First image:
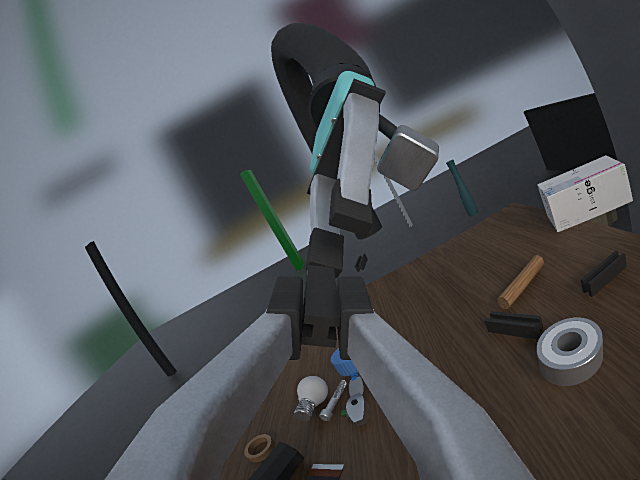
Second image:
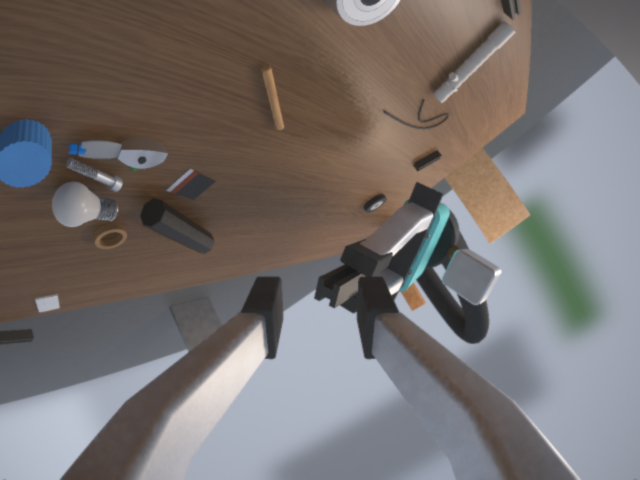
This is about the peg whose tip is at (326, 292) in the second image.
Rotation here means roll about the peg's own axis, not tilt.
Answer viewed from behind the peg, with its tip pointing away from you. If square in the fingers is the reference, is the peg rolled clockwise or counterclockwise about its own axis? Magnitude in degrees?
Clockwise, 8°

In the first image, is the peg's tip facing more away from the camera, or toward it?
Away

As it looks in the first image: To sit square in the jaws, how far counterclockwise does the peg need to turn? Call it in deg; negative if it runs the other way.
8

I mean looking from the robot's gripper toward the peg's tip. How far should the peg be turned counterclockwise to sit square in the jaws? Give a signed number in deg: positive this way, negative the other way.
8
